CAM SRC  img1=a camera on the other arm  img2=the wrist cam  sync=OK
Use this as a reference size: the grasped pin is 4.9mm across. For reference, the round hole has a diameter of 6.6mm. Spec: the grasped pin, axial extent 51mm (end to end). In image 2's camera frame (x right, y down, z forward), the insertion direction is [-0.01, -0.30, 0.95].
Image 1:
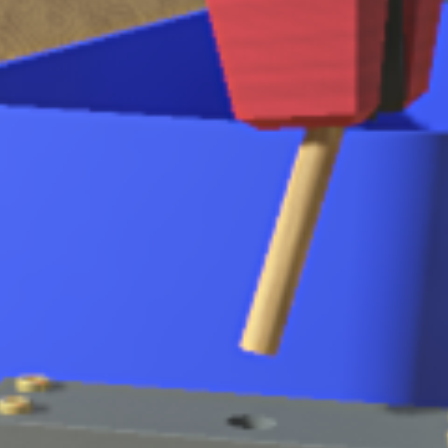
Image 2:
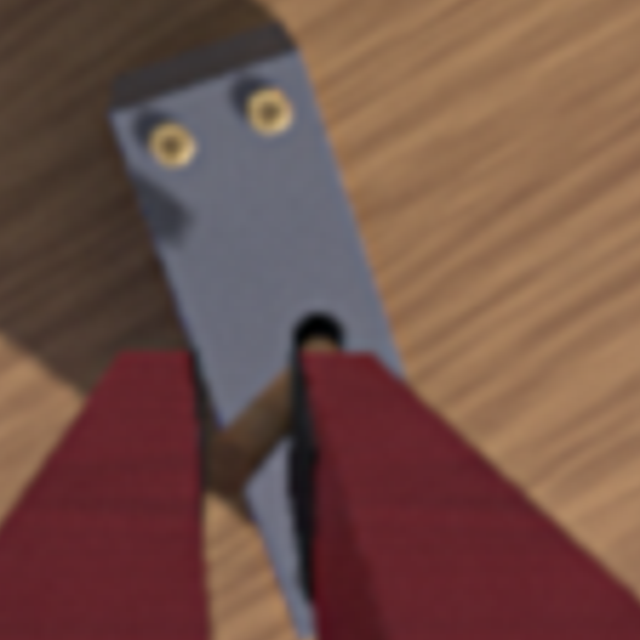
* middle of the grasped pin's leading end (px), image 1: (258, 351)
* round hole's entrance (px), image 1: (250, 422)
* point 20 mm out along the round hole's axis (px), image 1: (261, 273)
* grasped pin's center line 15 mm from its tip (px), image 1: (292, 239)
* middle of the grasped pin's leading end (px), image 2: (320, 362)
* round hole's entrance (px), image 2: (318, 338)
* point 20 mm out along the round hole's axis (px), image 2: (336, 393)
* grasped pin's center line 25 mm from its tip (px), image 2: (279, 407)
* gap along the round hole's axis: 9.4 mm
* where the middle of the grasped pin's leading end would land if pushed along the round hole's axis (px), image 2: (312, 338)
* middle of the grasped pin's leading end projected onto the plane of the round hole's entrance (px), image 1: (253, 420)
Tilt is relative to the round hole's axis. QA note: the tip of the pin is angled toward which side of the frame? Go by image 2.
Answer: Right
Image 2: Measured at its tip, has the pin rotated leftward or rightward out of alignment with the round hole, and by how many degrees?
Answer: Rightward, 12°
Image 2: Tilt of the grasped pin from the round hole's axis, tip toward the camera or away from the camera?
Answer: away
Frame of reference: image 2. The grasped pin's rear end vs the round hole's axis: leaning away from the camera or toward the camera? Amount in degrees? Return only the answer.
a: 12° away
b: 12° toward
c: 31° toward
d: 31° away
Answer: b
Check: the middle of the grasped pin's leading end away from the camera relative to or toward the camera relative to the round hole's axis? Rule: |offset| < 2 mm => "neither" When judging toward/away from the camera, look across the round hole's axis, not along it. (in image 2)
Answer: neither
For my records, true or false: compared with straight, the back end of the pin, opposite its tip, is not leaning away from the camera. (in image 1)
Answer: False
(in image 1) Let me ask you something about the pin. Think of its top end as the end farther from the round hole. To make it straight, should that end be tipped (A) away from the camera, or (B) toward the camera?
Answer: B
